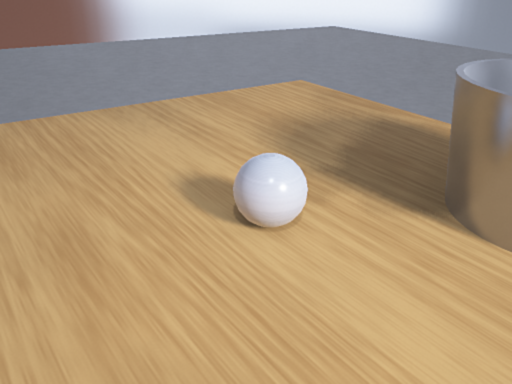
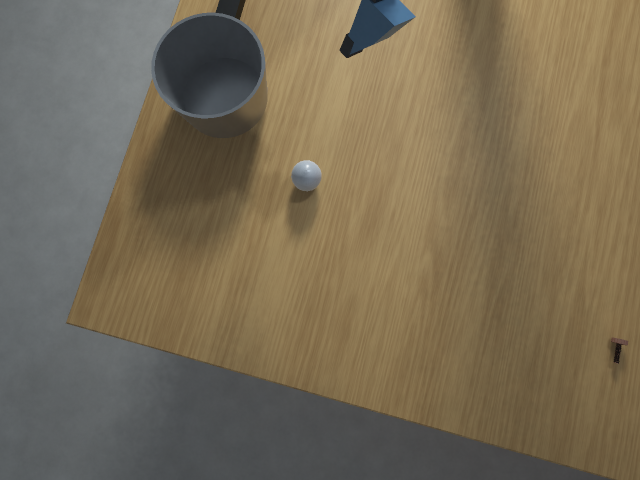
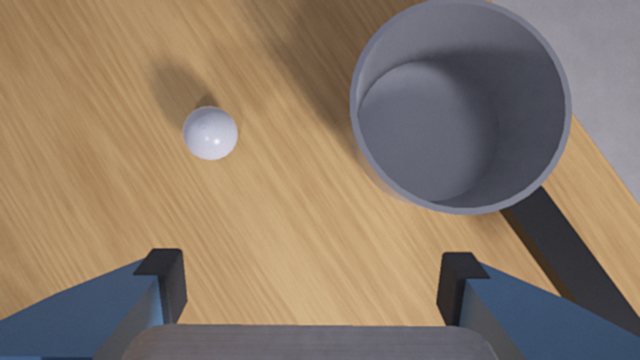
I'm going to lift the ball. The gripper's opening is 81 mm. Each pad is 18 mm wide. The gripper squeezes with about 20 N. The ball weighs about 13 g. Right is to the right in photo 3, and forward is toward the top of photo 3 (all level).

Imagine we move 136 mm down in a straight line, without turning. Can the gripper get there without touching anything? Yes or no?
Yes
